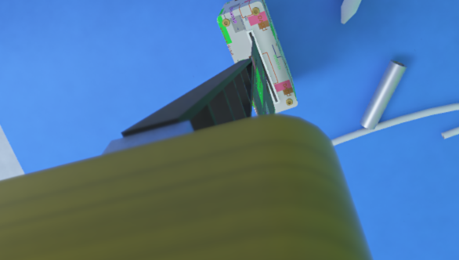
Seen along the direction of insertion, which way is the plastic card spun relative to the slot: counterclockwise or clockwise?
It's spun clockwise.
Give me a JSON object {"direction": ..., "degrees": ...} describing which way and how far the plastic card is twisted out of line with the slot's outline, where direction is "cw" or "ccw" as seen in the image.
{"direction": "cw", "degrees": 5}
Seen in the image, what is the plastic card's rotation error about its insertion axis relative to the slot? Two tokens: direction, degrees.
clockwise 5
